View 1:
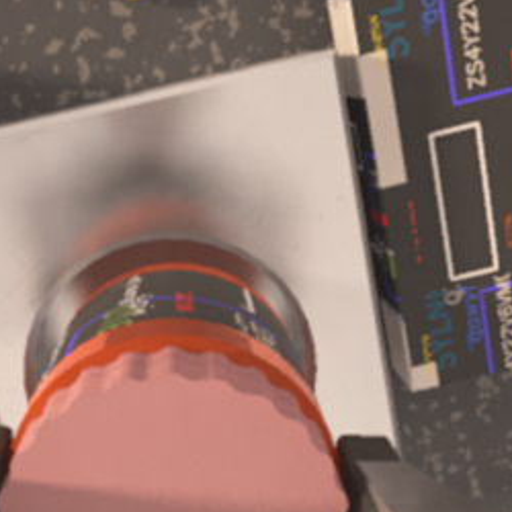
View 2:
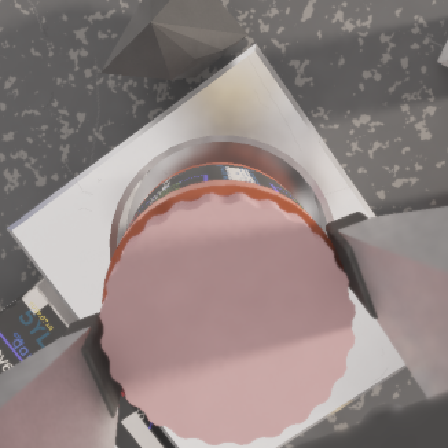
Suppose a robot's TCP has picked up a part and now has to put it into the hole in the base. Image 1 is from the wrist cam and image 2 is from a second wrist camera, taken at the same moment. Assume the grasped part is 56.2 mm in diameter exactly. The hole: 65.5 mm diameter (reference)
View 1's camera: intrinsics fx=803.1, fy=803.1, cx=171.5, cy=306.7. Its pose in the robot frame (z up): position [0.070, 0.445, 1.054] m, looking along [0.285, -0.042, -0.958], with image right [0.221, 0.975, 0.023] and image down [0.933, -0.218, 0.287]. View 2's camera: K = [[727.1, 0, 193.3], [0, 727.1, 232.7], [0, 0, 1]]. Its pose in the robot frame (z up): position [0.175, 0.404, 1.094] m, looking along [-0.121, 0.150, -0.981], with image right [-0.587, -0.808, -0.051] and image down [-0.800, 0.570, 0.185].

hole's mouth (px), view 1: (170, 376)
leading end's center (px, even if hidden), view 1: (176, 379)
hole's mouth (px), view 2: (222, 249)
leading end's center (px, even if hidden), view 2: (219, 254)
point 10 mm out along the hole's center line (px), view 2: (221, 256)
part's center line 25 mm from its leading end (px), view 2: (221, 275)
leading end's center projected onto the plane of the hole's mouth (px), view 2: (219, 252)
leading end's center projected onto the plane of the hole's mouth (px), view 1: (175, 374)
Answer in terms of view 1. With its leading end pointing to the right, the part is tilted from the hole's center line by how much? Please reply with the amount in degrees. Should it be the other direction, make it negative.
2.0
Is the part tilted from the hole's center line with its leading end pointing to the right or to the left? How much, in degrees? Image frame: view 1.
2.0 degrees right
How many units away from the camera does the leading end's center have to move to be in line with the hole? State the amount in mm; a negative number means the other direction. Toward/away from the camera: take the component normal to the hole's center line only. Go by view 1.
0.4
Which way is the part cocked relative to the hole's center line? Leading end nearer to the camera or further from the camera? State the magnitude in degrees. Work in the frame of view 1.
1.3 degrees further
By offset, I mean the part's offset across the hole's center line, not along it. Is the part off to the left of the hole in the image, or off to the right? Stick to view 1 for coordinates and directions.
It's off to the right.
